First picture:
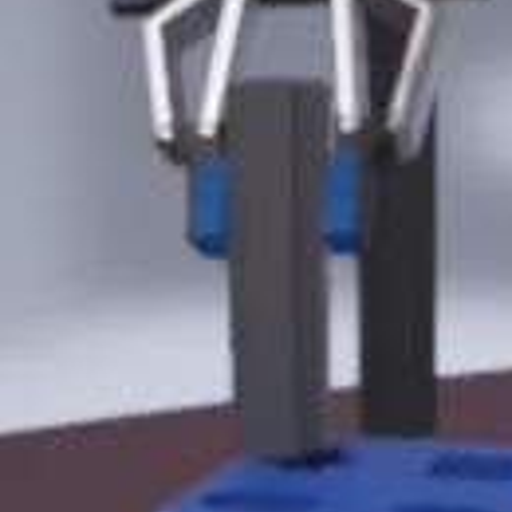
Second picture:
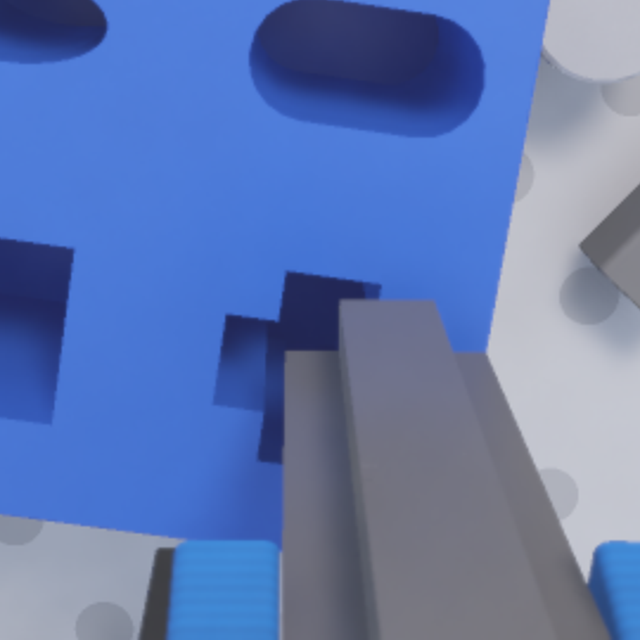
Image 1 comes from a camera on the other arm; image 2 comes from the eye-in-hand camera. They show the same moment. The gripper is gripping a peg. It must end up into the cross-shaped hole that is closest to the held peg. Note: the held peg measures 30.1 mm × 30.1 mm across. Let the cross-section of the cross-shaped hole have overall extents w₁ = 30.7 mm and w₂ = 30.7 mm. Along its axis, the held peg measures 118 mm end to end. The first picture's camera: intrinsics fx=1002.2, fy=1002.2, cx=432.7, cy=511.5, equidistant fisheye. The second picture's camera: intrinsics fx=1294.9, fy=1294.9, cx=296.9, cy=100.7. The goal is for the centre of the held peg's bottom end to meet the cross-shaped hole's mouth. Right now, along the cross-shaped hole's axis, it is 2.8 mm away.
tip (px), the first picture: (282, 448)
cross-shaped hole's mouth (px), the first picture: (311, 458)
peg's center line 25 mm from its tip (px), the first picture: (280, 372)
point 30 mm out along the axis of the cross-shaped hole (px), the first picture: (309, 366)
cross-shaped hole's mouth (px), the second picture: (318, 373)
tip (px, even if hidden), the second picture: (384, 393)
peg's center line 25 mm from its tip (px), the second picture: (397, 464)
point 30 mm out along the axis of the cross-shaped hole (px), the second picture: (324, 456)
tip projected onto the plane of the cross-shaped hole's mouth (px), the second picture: (382, 386)
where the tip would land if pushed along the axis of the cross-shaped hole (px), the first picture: (283, 456)
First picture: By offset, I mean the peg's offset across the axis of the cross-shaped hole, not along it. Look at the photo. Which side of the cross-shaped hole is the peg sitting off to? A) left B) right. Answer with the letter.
A
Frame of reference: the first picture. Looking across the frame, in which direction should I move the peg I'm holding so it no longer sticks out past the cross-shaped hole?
To the right.
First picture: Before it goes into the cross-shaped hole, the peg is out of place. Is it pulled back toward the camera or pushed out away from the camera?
Pushed out
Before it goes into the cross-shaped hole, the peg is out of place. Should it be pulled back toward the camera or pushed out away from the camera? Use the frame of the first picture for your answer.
Pulled back
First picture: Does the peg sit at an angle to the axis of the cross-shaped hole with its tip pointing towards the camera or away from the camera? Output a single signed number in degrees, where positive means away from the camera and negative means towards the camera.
0
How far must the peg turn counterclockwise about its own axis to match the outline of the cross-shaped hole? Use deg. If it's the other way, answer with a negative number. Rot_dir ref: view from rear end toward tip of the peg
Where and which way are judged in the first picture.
-8
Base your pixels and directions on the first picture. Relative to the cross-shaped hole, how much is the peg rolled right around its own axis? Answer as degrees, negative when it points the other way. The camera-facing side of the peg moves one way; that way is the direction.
8
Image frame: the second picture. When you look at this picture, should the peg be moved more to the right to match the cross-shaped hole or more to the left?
left
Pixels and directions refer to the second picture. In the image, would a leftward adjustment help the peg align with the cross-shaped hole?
Yes
